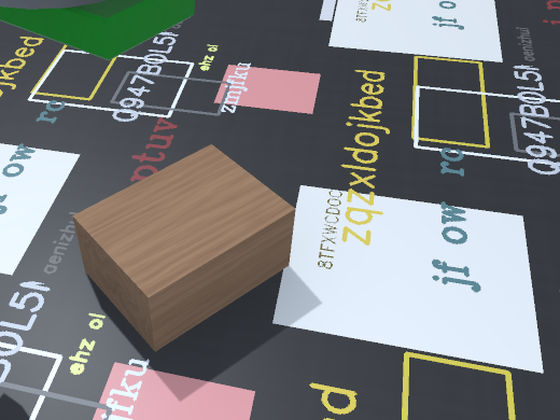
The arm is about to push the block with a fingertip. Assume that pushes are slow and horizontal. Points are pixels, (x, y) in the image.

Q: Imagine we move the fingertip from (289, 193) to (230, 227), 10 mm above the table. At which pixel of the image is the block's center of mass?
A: (184, 241)

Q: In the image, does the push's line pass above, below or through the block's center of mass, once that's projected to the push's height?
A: Through it

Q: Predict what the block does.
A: It slides along with almost no turn.
